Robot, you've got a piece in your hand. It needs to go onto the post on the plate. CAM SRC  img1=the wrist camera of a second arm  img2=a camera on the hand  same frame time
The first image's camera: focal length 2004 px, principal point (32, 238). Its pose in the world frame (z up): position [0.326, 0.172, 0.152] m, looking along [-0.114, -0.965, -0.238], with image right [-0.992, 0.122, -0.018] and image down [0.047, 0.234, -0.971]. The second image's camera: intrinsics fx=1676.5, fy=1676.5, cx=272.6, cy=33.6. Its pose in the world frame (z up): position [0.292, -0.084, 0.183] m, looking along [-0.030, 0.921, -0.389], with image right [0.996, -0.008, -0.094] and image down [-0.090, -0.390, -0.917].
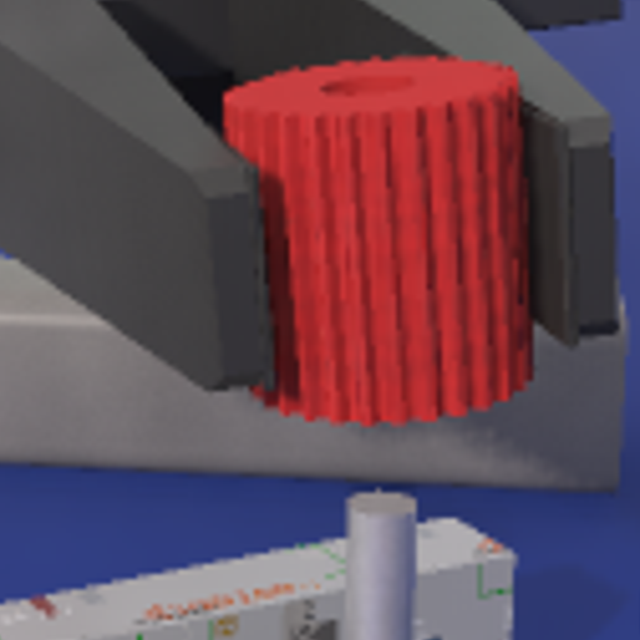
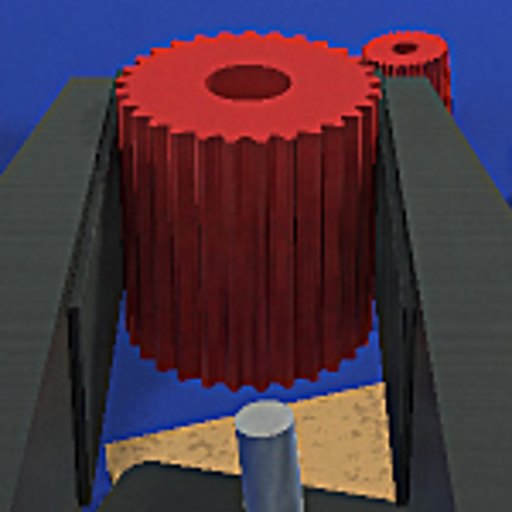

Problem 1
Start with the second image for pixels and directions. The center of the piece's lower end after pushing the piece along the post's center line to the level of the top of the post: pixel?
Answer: (261, 418)
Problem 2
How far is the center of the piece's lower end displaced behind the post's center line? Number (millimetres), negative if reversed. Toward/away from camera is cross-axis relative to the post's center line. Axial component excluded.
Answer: 0
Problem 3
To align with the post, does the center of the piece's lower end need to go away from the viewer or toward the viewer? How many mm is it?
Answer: 0 mm
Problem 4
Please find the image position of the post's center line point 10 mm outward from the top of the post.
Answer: (252, 319)
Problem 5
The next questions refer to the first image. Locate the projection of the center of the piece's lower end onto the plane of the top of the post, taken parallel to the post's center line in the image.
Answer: (386, 504)
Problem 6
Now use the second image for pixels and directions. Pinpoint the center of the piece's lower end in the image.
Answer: (249, 319)
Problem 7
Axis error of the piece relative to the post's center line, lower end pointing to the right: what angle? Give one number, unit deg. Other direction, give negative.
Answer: -5.4
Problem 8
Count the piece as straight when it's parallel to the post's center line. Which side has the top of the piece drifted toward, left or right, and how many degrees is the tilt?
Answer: Right, 5.4°
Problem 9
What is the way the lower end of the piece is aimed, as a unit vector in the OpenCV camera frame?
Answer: [0.00, 0.92, 0.39]
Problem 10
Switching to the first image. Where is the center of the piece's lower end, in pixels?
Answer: (389, 376)
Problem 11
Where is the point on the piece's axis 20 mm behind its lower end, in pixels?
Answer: (370, 109)
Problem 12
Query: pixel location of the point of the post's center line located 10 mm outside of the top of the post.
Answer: (385, 375)
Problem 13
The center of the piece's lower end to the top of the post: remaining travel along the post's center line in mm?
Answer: 10 mm
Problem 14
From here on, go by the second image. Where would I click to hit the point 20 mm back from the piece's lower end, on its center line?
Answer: (248, 102)
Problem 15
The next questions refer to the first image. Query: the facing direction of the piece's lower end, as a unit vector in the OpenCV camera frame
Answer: [0.11, 0.96, 0.24]
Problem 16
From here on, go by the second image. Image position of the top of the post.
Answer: (264, 418)
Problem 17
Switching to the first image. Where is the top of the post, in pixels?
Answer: (382, 503)
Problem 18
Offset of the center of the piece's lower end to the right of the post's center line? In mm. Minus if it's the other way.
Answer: 0
